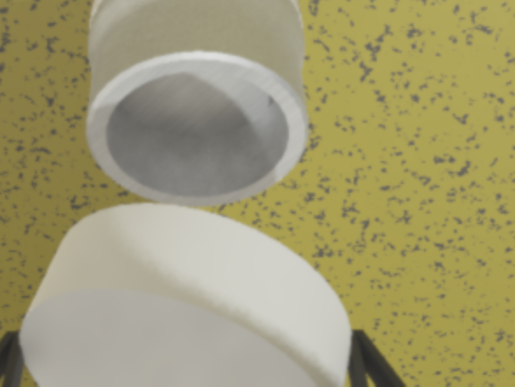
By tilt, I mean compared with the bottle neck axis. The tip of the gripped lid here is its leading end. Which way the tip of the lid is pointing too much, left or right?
It points too much to the right.
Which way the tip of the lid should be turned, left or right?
It should be turned to the left.
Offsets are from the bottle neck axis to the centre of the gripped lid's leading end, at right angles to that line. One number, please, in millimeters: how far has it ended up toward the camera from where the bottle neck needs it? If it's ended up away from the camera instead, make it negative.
+2.1 mm
